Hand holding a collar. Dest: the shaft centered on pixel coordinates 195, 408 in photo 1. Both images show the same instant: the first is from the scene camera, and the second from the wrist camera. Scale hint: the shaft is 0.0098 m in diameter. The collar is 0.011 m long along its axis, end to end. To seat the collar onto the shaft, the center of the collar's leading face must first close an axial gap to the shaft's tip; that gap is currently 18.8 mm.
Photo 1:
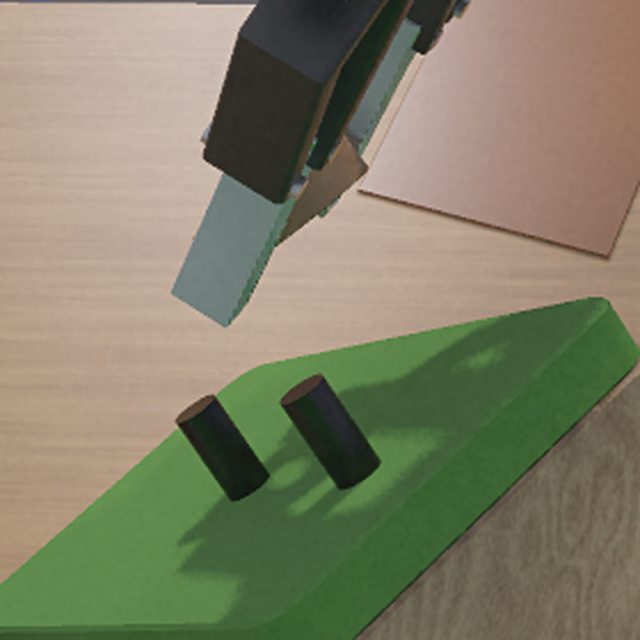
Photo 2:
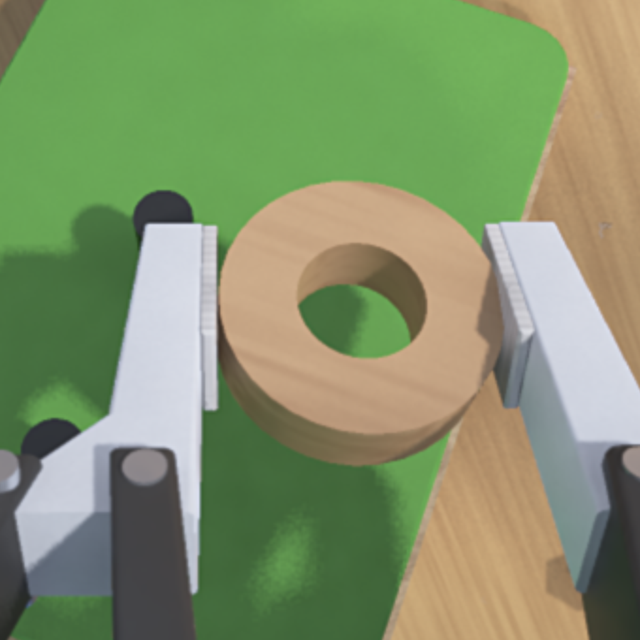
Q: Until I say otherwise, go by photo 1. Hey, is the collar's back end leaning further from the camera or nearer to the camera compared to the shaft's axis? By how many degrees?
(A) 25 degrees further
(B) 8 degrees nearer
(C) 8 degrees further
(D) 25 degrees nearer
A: C
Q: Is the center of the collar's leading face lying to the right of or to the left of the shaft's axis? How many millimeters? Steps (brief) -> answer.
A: Leading end at x=297, y=224, shaft at x=195, y=408
Gap along the axis ≈ 18.8 mm
Pushed straight on, it lands at x=347, y=299
Its miss has a component of 187.5 px to the right
Scale that way ≈ 4.92 px/mm
Offset = 187.5 / 4.92 = 38.1 mm
Answer: Right, 38.1 mm
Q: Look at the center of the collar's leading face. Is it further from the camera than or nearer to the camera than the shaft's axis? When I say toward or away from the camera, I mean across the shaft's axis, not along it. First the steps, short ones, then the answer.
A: Photo 1: leading end at x=297, y=224, shaft at x=195, y=408
Photo 2: leading end at x=348, y=338, shaft at x=163, y=216
Let g be the gap along the axis, d the offset away from photo 1's camera, and s the offset to the right in photo 1
s ≈ 38.1 mm
In photo 1 it looks 18.9 mm out along the axis: 0.97 g + 0.23 d - 0.01 s = 18.9
In photo 2 it looks 22.9 mm across the axis (right is positive): 0.86 d + 0.51 s = 22.9
Solving: g = 18.9 mm, d = 4.0 mm
Answer: Further
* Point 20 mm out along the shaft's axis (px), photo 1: x=140, y=329
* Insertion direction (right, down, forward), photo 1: [0.57, 0.80, 0.22]
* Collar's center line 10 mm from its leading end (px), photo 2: x=360, y=303
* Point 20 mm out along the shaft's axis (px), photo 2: x=155, y=158
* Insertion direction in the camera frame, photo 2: [0.00, 0.39, 0.92]
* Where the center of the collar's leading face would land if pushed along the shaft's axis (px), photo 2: x=336, y=377
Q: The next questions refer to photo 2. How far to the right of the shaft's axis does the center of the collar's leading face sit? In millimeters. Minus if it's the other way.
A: 28.2
